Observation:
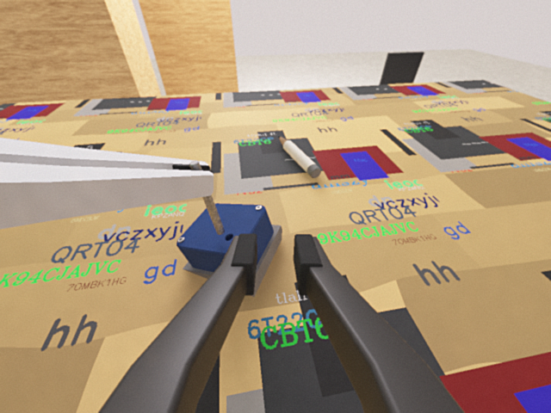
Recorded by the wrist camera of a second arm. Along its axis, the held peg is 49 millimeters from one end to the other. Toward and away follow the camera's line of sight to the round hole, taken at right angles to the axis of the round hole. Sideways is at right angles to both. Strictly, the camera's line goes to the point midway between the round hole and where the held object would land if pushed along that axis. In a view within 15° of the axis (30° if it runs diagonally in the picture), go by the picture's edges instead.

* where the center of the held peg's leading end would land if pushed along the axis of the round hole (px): (224, 238)
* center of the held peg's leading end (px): (221, 232)
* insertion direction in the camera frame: [0.26, 0.78, 0.58]
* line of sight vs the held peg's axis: 52°
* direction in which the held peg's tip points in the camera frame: [0.15, 0.80, 0.59]
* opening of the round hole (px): (228, 237)
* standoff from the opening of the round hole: 6 mm
